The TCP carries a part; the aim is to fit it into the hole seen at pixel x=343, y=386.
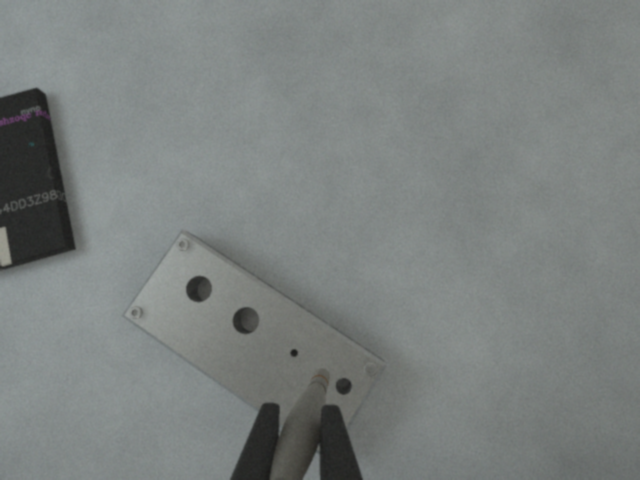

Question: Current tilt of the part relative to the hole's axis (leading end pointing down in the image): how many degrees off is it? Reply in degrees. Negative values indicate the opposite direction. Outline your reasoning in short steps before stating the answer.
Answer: Leading end at (321, 376)
50 mm back along its center line: (303, 427)
If it were straight, that would be at (317, 418)
The difference has a component of 9.3 px down in the image
At about 4.58 px/mm, that's 9.3 / 4.58 = 2.0 mm
Its tail end leans asin(2.0 / 50) = 2° that way, so its leading end points up in the image
Answer: -2
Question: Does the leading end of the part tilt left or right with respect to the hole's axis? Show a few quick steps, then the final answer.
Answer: Leading end at (321, 376)
50 mm back along its center line: (303, 427)
If it were straight, that would be at (317, 418)
The difference has a component of 14.2 px left
At about 4.33 px/mm, that's 14.2 / 4.33 = 3.3 mm
Its tail end leans asin(3.3 / 50) = 4° that way, so its leading end points right
Answer: right
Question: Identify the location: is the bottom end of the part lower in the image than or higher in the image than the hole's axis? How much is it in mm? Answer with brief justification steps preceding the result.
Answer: Leading end at (321, 376), hole at (343, 386)
Gap along the axis ≈ 28.7 mm
Pushed straight in, it lands at (323, 363)
Its miss has a component of 22.7 px up in the image
Scale that way ≈ 2.45 px/mm
Offset = 22.7 / 2.45 = 9.3 mm
Answer: higher, 9.3 mm
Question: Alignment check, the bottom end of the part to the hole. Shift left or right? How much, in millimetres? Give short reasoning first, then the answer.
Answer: Leading end at (321, 376), hole at (343, 386)
Gap along the axis ≈ 28.7 mm
Pushed straight in, it lands at (323, 363)
Its miss has a component of 20.7 px left
Scale that way ≈ 2.36 px/mm
Offset = 20.7 / 2.36 = 8.8 mm
Answer: right, 8.8 mm
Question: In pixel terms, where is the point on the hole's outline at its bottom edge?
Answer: (343, 395)
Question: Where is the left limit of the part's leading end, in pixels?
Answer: (313, 376)
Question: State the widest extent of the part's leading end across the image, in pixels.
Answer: 18 px
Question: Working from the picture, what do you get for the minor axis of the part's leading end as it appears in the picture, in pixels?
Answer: 17 px
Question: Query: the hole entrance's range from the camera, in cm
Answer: 17.9 cm
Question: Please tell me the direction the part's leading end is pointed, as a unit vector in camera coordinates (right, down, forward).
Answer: [0.09, 0.11, 0.99]
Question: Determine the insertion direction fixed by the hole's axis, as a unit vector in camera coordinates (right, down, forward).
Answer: [0.02, 0.15, 0.99]
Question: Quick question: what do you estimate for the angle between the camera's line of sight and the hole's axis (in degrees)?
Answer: 12°
